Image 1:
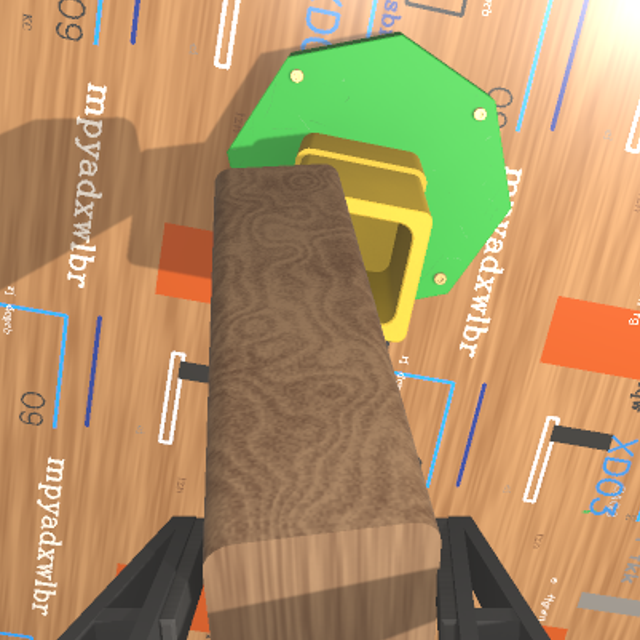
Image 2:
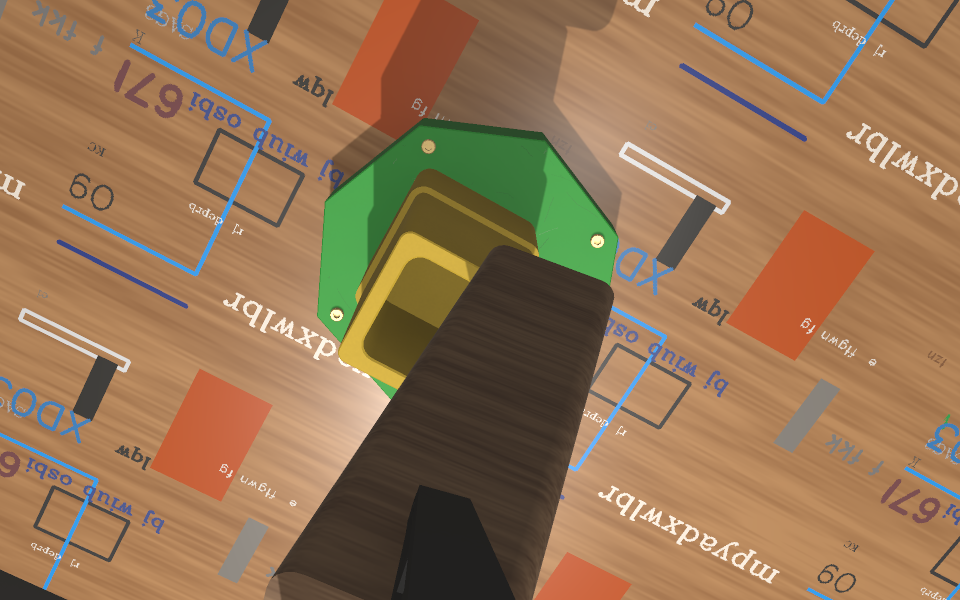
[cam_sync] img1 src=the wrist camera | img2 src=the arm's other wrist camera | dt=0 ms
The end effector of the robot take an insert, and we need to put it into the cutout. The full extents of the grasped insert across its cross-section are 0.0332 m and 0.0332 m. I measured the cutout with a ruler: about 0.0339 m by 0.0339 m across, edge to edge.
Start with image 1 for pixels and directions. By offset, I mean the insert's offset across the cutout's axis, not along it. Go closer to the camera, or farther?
Farther.

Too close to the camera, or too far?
Too close.

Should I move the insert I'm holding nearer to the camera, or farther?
I should move it farther.

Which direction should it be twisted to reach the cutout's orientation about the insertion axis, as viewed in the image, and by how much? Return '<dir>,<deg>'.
clockwise,12

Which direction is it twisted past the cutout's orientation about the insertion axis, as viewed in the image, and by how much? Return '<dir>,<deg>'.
counterclockwise,12

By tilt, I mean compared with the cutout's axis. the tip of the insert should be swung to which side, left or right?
right

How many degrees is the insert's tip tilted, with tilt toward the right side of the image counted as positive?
-9°

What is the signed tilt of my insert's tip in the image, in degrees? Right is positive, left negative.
-9°

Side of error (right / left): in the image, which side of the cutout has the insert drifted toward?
Left

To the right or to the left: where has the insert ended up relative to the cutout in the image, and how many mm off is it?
To the left, 22 mm

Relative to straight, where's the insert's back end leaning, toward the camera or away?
It's leaning away from the camera.

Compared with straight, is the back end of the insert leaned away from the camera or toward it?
Away from the camera

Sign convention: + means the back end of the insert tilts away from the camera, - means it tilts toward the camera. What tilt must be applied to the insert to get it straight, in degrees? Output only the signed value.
-9
